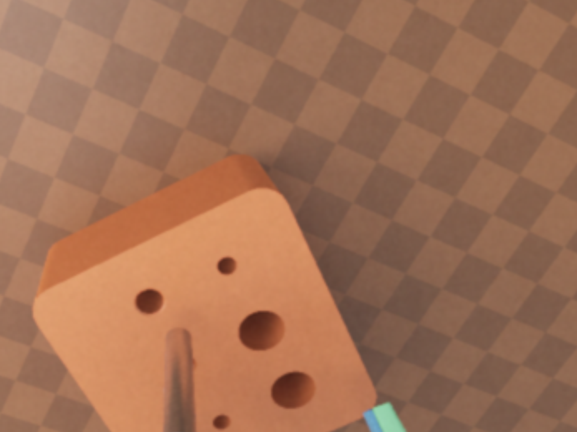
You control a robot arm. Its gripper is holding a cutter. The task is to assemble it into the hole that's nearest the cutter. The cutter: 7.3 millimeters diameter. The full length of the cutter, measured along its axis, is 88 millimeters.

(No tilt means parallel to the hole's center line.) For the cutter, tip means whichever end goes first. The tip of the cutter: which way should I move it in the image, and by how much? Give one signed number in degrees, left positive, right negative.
5°

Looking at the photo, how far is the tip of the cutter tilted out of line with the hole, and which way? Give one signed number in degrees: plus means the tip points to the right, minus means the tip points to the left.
5°

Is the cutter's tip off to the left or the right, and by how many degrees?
The right, 5°

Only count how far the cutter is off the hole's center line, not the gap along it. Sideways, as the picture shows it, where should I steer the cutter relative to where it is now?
Further left

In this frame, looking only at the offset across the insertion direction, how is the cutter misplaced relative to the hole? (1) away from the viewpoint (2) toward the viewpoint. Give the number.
1

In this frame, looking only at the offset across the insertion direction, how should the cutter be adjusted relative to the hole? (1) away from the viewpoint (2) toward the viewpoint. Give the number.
2
